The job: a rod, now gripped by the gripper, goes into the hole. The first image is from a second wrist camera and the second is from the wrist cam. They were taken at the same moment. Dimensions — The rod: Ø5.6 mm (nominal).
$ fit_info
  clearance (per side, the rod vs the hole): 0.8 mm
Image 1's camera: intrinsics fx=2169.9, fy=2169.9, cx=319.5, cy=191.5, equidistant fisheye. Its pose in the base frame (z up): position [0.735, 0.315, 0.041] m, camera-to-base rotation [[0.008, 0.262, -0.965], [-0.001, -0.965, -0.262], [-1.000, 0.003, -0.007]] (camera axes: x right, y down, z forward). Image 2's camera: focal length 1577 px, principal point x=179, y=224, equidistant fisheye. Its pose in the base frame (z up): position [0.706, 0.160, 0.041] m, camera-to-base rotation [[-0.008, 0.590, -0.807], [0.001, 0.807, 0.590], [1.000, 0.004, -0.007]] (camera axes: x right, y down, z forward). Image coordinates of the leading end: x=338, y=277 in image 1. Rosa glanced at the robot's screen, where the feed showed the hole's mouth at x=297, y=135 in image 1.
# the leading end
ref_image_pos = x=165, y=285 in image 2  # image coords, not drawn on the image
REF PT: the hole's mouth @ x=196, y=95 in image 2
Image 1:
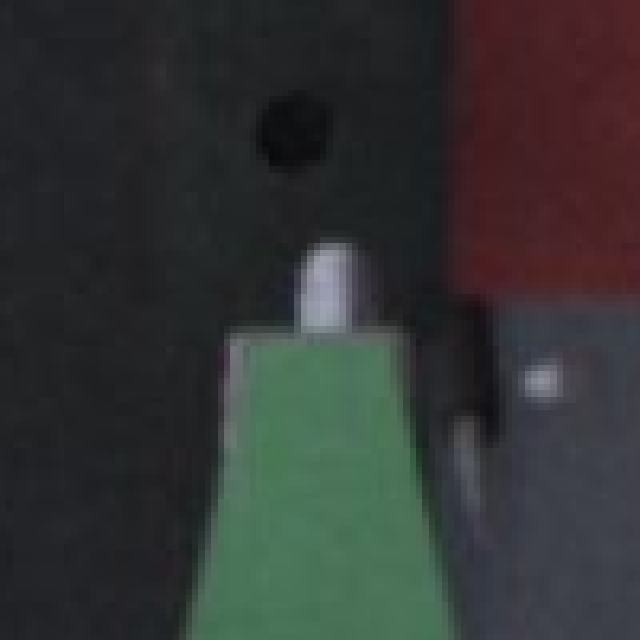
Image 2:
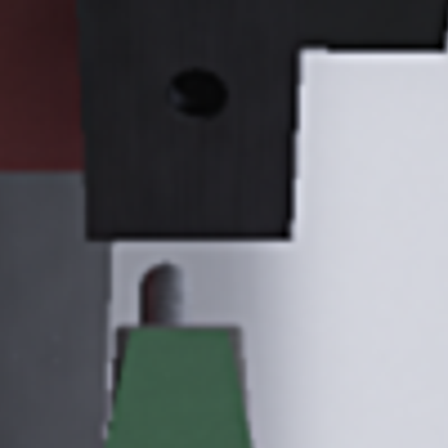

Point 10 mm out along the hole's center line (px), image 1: x=296, y=162
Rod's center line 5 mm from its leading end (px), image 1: x=339, y=308
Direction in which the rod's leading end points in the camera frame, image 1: [0.00, -0.43, 0.90]
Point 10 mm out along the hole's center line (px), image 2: x=196, y=137
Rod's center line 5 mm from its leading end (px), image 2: x=165, y=308
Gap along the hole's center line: 41.2 mm
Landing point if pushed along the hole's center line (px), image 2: x=170, y=90
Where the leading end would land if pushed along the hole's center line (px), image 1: x=331, y=143
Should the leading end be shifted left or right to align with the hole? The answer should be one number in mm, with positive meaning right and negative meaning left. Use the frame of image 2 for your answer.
+3.3
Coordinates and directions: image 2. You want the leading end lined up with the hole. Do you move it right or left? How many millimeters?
Right, 3.3 mm
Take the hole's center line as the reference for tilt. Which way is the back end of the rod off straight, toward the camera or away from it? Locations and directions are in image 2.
Toward the camera, by 10°.
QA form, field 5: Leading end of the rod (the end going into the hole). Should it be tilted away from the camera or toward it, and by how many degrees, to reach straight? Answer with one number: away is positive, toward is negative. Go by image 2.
-10°
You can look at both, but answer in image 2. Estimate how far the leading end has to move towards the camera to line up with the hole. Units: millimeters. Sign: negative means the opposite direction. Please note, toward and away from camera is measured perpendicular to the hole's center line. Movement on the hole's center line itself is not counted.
-0.8
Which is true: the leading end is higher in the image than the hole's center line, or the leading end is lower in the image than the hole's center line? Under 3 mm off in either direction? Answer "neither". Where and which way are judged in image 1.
neither
